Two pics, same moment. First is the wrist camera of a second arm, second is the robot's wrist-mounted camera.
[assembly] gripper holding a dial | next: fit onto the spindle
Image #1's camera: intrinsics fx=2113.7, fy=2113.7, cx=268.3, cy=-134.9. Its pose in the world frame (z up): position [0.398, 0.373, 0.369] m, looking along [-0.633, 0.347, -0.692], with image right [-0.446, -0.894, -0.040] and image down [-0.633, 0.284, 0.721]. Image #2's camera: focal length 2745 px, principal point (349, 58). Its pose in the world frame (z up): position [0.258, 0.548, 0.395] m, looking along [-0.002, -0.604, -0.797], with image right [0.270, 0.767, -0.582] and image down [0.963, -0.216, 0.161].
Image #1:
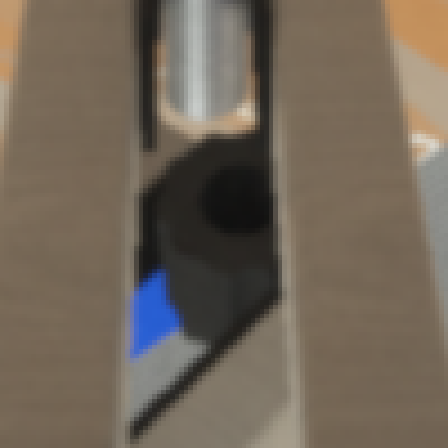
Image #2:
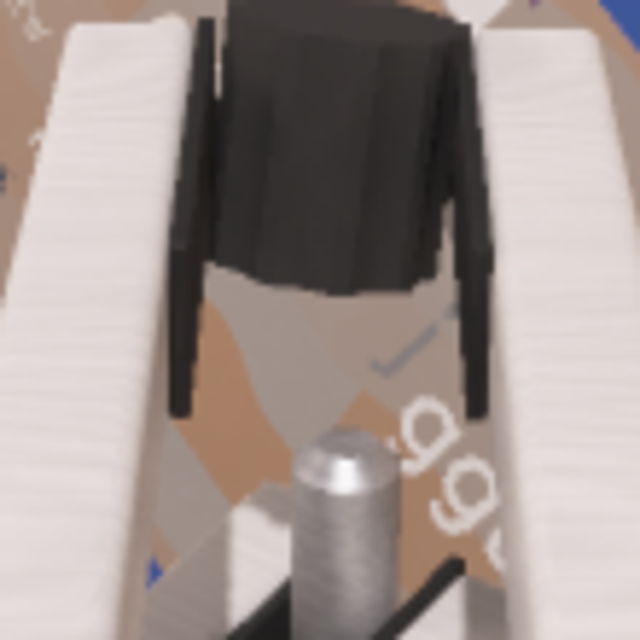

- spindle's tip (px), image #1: (206, 104)
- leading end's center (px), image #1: (240, 199)
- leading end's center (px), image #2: (318, 259)
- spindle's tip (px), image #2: (347, 442)
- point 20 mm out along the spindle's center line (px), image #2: (352, 144)
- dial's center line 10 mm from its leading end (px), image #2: (338, 98)
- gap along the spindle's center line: 11 mm
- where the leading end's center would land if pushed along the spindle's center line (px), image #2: (316, 424)
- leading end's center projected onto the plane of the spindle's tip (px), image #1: (240, 100)
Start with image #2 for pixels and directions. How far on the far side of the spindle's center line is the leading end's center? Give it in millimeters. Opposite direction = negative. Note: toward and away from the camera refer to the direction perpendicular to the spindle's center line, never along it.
+2
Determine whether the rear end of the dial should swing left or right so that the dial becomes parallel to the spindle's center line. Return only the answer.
left
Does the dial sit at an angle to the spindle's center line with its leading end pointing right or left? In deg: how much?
left, 6°
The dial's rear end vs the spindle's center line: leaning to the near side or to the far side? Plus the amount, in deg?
far side, 10°
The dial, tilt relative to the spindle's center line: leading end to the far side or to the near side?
near side
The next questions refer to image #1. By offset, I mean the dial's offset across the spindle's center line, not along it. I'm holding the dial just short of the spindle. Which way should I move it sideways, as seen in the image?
Left.
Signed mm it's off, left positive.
-3 mm
